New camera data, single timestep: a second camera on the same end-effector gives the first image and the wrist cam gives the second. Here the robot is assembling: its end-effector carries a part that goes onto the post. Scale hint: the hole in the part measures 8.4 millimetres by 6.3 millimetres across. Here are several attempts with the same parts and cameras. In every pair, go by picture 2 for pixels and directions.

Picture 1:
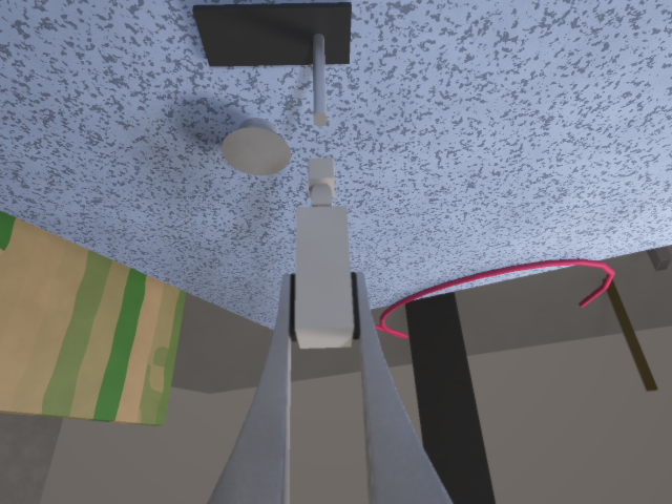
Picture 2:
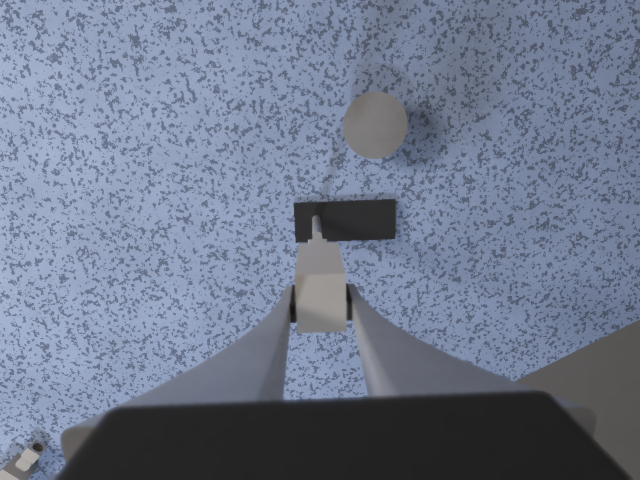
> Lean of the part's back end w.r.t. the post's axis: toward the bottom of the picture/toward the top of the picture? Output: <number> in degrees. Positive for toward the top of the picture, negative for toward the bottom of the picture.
0
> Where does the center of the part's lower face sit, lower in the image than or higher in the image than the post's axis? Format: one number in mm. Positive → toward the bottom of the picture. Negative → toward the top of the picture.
0.0
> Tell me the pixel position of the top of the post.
(317, 238)
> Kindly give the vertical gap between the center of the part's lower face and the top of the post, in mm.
26.6 mm

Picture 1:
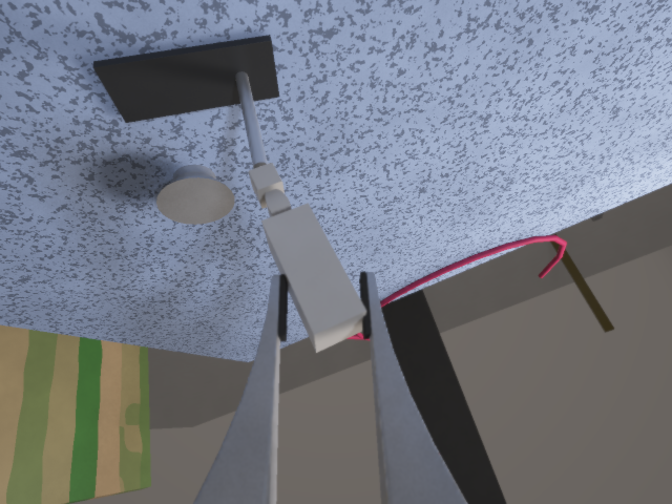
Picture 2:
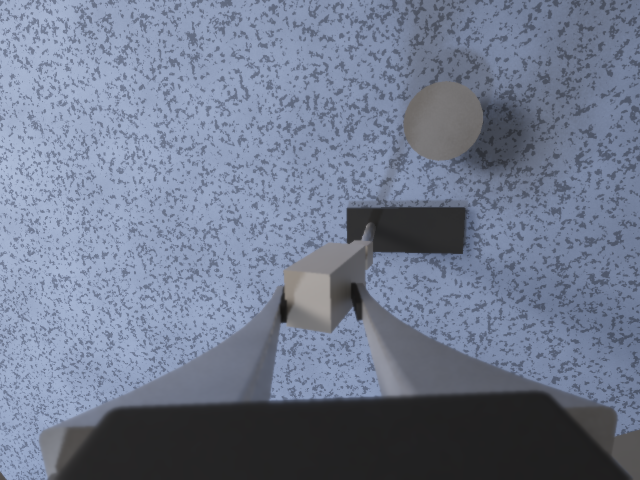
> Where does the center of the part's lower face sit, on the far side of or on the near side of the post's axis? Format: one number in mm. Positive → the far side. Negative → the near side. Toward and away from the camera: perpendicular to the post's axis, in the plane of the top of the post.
-0.3
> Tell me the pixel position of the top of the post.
(363, 251)
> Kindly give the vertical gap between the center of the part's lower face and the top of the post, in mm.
3.4 mm
